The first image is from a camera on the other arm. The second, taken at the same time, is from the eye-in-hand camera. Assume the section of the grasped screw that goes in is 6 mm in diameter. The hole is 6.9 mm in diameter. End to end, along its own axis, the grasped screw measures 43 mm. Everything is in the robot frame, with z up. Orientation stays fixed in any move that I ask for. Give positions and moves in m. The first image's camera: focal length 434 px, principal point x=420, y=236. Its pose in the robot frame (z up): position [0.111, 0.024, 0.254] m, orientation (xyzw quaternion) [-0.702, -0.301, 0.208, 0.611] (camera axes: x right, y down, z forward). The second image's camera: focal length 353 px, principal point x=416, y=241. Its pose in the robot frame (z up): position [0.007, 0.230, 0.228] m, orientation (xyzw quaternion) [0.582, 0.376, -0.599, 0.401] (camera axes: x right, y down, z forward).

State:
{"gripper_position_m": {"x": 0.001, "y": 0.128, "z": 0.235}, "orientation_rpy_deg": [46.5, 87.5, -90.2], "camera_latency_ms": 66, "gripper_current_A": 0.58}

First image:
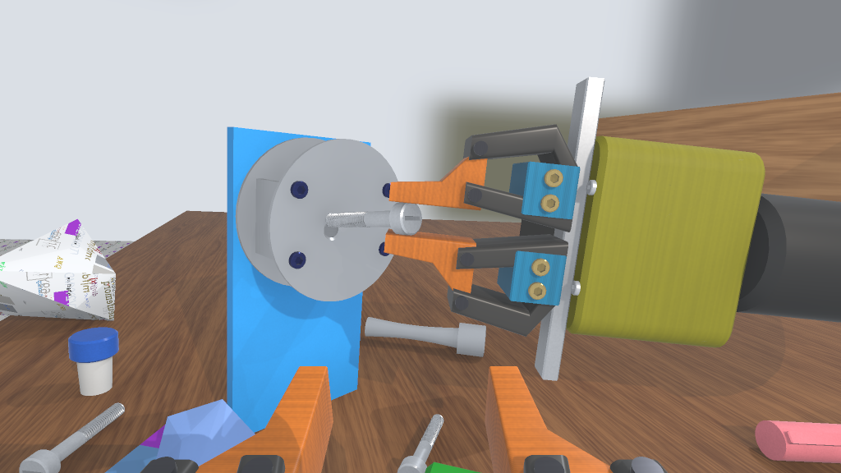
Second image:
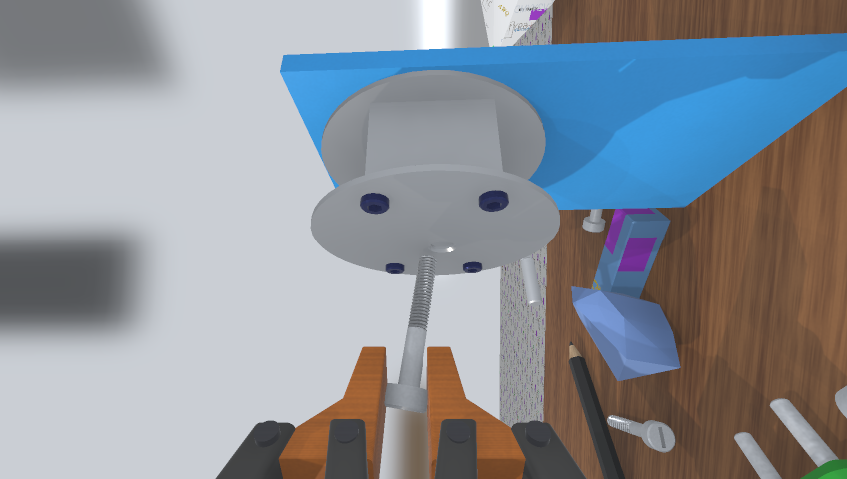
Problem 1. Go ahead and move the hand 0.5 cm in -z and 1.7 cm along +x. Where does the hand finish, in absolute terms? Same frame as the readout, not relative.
{"x": 0.018, "y": 0.128, "z": 0.230}
